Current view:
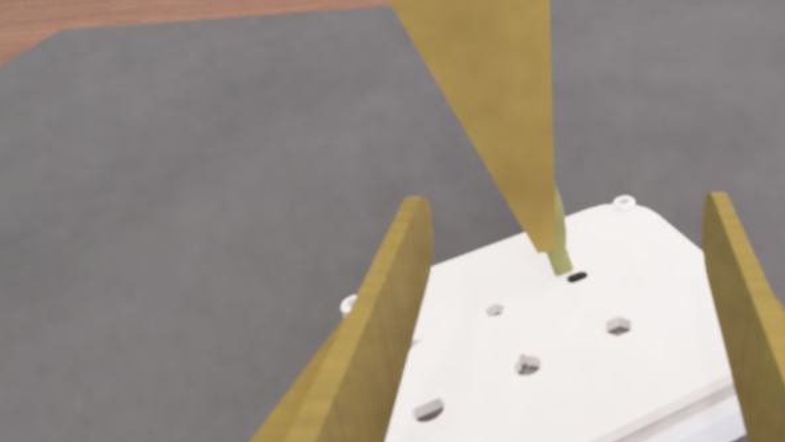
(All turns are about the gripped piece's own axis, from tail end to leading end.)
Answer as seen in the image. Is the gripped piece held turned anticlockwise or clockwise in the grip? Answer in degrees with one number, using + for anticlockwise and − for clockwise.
10
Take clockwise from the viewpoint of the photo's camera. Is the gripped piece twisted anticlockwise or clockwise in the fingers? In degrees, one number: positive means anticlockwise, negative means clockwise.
10
